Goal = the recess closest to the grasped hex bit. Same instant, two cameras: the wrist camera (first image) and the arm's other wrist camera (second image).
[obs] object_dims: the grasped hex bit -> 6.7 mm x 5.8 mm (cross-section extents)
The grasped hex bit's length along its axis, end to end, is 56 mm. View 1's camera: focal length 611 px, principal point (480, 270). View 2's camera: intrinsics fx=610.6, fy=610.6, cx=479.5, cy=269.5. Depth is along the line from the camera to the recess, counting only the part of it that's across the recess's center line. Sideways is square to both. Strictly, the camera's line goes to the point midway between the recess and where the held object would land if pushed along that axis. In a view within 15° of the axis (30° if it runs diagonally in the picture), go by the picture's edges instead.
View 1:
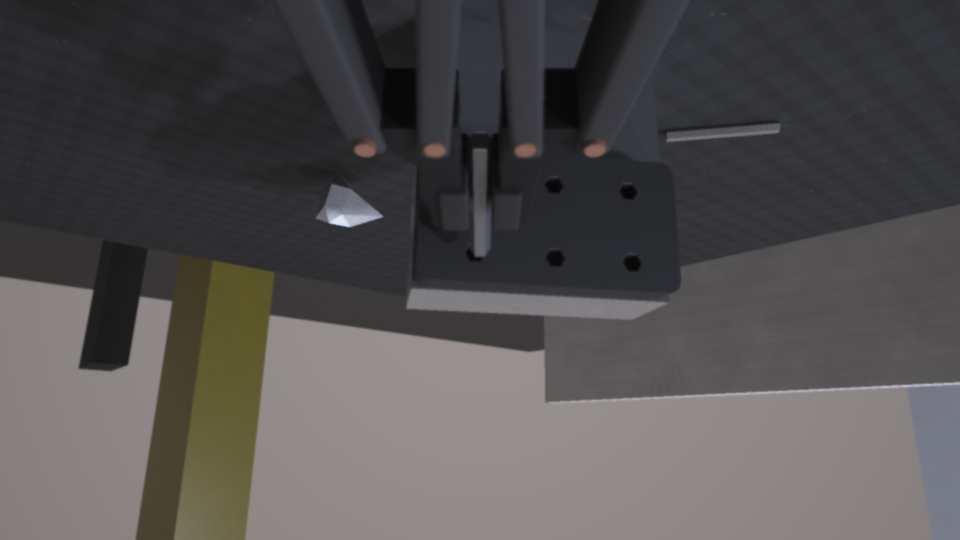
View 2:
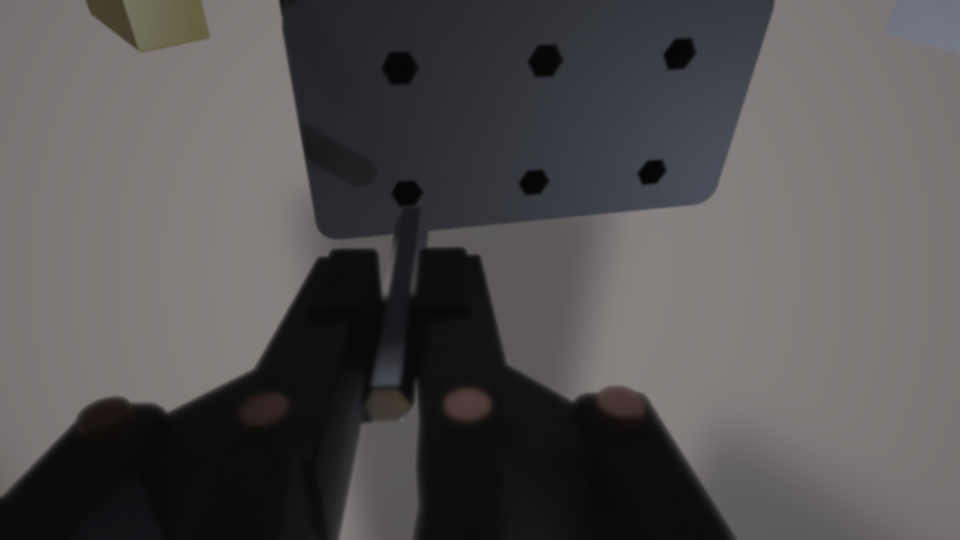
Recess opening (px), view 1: (474, 252)
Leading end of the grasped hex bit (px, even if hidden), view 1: (480, 248)
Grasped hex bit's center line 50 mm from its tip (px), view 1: (480, 156)
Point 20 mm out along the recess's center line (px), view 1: (485, 233)
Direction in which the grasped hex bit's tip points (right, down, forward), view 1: [0.00, 0.44, 0.90]
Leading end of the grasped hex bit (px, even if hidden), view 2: (412, 219)
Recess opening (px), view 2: (406, 193)
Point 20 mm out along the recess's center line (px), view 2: (418, 249)
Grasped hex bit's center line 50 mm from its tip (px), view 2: (391, 373)
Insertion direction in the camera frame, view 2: [-0.20, -0.62, 0.76]
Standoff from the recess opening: 8.2 mm
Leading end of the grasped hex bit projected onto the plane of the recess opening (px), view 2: (408, 198)
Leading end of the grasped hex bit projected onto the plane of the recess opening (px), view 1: (475, 256)
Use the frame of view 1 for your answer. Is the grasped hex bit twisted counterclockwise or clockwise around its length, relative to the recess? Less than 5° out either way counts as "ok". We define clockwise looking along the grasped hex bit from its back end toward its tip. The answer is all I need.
ok
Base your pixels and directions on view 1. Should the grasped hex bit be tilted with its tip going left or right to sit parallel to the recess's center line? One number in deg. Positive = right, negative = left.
-13
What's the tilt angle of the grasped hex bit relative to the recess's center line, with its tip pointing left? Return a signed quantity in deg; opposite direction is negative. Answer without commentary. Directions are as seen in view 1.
-13
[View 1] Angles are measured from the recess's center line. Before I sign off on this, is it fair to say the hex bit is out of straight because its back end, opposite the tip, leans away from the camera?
Yes
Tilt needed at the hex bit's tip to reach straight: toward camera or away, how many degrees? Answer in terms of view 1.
Away, 5°
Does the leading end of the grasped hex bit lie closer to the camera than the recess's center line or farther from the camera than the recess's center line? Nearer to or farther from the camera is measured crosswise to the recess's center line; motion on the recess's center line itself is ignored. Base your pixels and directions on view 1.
Closer
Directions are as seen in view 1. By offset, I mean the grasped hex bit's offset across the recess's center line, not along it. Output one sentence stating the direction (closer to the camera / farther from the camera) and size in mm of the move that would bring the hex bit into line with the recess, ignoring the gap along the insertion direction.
Move it 1.0 mm farther from the camera.
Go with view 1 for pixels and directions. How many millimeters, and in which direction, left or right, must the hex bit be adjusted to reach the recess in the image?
0.9 mm, left
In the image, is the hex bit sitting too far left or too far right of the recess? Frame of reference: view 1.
Right
